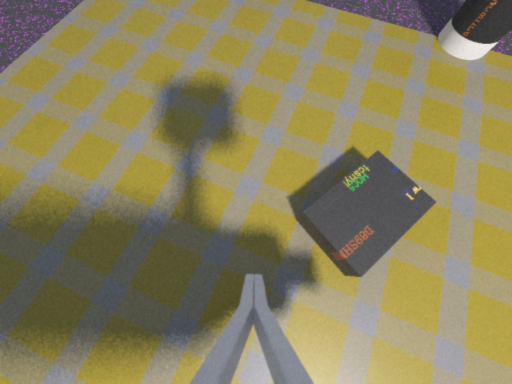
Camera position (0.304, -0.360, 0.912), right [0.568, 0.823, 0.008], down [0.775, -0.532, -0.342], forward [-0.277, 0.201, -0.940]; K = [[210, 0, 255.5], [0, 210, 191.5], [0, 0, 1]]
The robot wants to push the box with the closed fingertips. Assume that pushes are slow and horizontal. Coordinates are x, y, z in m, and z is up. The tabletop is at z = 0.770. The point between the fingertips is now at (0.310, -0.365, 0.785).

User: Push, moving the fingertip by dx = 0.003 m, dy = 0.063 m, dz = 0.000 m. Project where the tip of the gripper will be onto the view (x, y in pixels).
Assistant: (342, 224)

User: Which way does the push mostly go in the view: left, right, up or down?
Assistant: right

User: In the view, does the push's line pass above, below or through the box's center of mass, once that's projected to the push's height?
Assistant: Through it

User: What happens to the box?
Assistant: It slides along with almost no turn.

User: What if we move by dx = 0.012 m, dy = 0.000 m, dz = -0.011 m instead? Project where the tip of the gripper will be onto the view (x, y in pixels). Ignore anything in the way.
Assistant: (265, 301)

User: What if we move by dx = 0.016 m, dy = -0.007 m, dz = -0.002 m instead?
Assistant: (260, 319)

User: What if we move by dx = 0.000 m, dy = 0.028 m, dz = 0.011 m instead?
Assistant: (298, 252)

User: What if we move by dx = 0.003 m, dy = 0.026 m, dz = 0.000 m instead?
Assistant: (294, 260)
